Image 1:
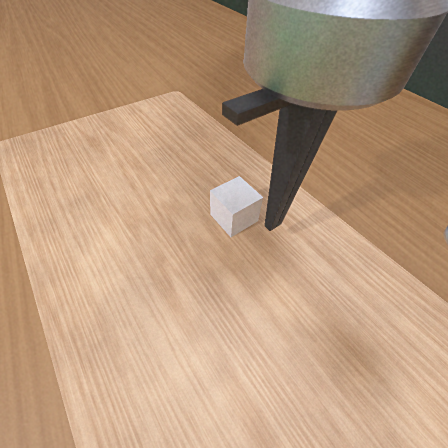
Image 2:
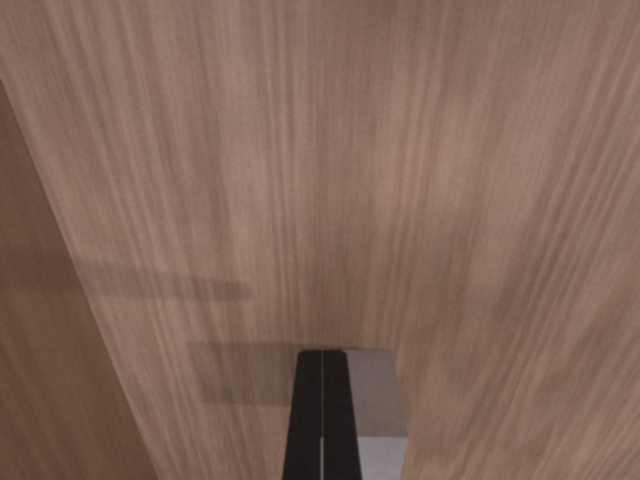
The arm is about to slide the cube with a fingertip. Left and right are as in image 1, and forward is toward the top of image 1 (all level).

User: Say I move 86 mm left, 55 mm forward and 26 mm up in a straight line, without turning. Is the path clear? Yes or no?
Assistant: No
